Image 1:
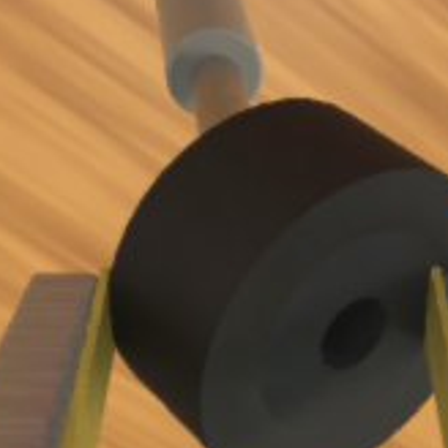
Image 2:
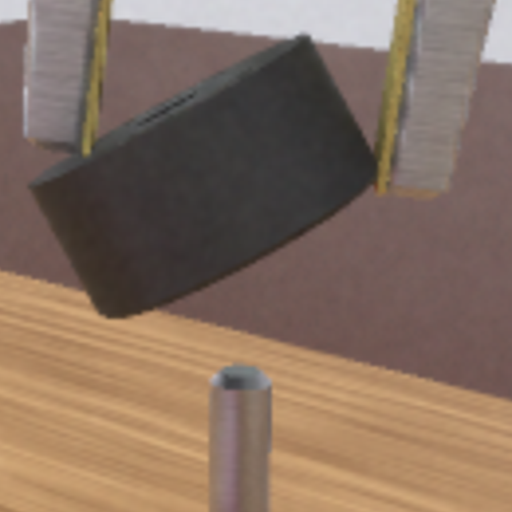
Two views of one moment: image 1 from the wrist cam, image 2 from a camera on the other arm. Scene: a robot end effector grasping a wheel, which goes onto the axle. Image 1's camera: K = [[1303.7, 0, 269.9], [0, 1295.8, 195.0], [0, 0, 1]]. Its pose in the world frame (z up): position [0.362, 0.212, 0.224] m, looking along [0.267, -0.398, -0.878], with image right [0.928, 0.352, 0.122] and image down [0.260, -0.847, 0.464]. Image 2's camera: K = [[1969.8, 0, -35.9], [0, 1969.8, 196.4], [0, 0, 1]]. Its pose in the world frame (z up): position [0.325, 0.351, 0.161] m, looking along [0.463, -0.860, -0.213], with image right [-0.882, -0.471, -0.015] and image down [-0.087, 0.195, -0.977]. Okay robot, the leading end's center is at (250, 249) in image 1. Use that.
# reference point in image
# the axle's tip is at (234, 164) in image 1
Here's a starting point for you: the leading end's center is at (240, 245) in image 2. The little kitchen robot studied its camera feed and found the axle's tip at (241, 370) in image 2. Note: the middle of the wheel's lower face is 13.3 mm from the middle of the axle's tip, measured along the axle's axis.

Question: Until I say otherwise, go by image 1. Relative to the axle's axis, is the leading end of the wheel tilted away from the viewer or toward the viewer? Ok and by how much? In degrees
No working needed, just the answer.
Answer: toward, 11°
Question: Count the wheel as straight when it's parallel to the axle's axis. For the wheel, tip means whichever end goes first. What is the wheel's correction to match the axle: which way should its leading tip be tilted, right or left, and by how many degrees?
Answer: Right, 28 degrees
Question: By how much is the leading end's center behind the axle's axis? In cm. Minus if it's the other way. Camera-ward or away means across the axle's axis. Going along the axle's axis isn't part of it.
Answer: 0.3
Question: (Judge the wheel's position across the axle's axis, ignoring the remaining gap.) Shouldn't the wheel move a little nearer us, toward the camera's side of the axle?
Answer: Yes
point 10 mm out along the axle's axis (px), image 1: (244, 207)
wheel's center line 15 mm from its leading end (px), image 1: (342, 324)
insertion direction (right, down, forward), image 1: [-0.12, -0.46, 0.88]
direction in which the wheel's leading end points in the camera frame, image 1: [-0.59, -0.44, 0.68]
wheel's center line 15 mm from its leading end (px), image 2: (174, 124)
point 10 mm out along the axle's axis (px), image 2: (242, 281)
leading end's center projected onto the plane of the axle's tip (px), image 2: (238, 362)
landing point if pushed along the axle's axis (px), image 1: (237, 189)
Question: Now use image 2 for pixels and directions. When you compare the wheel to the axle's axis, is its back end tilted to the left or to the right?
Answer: left
